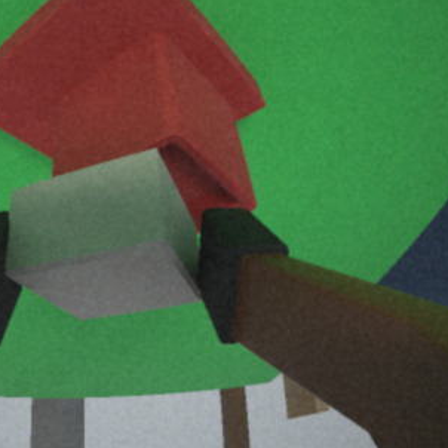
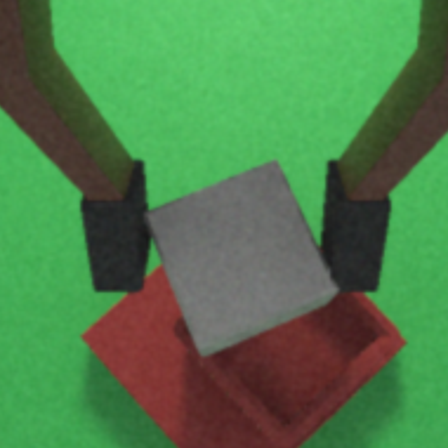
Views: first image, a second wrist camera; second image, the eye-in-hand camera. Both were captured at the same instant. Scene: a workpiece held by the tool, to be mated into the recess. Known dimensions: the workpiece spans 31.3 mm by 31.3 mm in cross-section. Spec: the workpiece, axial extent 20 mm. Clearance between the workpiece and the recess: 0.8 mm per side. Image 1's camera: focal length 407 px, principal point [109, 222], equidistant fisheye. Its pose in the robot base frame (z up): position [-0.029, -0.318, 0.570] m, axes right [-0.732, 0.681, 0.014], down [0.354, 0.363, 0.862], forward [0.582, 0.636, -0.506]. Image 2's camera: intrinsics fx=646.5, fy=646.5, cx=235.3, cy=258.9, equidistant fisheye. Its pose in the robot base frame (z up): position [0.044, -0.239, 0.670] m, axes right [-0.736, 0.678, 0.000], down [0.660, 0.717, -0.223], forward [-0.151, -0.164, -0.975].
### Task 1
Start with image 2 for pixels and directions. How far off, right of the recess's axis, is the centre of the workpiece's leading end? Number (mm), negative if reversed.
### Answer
-12.3
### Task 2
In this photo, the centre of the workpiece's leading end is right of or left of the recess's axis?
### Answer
Left
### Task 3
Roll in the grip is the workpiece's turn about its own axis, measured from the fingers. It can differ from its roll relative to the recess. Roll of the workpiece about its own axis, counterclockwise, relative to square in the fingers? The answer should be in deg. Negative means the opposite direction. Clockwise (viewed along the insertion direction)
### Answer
23
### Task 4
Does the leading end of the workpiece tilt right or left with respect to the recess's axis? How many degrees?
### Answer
0°
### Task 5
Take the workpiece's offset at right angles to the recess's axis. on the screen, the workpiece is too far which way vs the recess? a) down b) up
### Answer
b
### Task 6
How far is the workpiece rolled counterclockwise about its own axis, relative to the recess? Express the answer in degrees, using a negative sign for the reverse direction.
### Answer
-19
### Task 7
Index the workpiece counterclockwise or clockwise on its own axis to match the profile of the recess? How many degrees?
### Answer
Counterclockwise, 19°
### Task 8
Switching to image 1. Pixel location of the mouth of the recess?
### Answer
[157, 206]
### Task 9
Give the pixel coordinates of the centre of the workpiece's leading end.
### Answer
[111, 205]
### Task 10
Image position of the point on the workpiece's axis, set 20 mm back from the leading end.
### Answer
[112, 290]
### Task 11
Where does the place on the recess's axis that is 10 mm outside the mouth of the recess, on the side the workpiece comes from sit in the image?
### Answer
[160, 240]
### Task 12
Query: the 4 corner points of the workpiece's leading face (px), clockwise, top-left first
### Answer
[19, 187], [152, 148], [190, 222], [82, 245]
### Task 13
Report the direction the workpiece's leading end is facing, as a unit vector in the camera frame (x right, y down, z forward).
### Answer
[-0.01, -0.86, 0.51]
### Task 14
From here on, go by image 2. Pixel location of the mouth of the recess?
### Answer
[288, 333]
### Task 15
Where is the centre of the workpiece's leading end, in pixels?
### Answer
[238, 270]
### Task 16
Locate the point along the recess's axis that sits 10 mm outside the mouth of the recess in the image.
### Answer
[292, 328]
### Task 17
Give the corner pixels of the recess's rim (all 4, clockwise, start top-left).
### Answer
[193, 329], [290, 241], [381, 335], [285, 428]
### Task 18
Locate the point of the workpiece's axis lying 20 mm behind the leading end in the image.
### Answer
[238, 250]
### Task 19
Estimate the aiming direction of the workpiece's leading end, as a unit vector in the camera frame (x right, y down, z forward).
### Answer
[0.00, 0.22, 0.97]
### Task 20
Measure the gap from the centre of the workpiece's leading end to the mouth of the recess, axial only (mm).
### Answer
8.4 mm
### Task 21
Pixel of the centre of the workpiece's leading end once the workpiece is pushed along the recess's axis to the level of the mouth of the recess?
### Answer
[238, 277]
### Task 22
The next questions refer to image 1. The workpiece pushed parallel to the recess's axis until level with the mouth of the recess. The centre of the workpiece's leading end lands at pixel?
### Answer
[110, 175]
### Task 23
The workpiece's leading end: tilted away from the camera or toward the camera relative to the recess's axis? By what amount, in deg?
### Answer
0°
